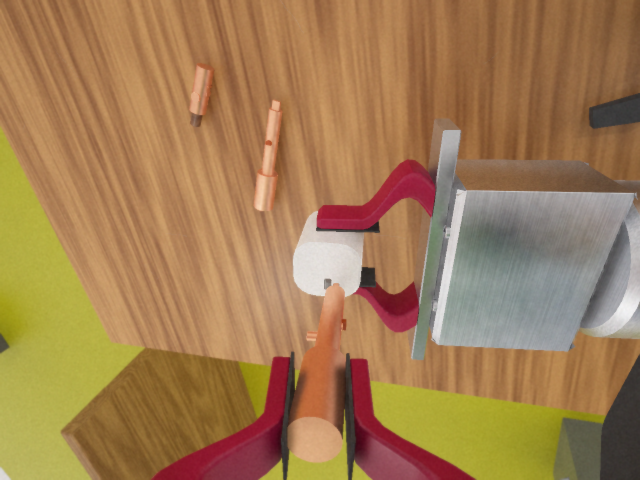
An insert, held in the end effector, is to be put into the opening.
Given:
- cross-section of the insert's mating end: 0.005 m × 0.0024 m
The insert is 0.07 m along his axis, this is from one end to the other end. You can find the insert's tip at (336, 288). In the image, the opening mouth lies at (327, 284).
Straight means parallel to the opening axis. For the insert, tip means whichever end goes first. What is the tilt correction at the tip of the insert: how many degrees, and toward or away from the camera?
9° toward the camera
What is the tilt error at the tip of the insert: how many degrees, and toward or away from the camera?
9° away from the camera
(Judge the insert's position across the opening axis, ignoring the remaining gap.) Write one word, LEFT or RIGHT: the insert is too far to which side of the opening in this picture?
RIGHT
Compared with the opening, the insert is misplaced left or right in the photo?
Right
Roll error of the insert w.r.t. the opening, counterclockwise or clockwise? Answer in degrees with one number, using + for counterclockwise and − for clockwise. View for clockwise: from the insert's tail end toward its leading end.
1
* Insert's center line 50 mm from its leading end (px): (322, 376)
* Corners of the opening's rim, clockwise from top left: (324, 278), (331, 278), (331, 290), (323, 289)
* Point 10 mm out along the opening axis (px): (324, 300)
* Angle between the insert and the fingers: 10°
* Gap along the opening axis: 1.5 mm
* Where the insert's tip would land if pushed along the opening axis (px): (336, 285)
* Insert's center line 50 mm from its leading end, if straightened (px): (317, 395)
